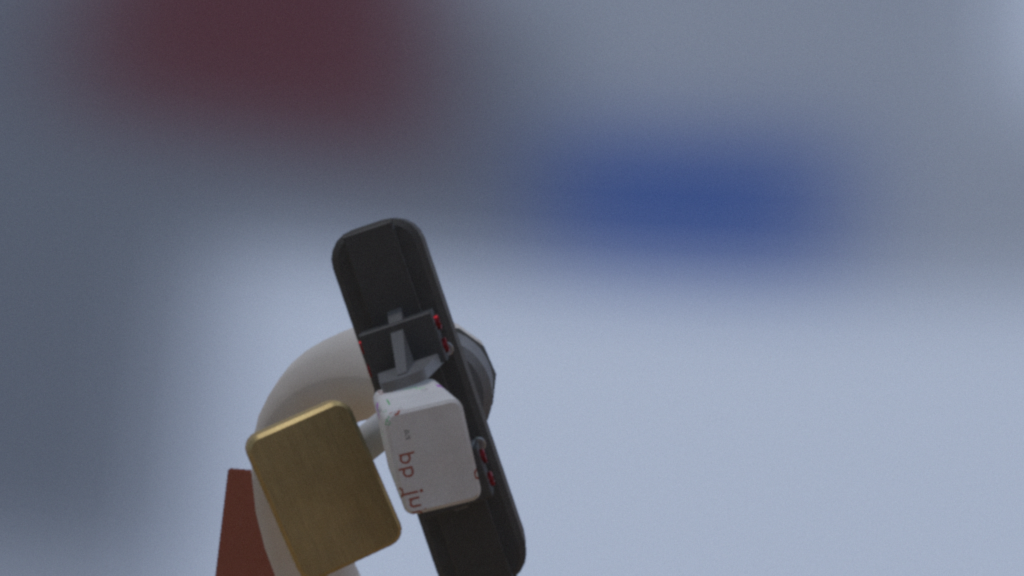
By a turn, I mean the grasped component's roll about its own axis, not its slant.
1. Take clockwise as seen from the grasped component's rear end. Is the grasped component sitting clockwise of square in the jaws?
No
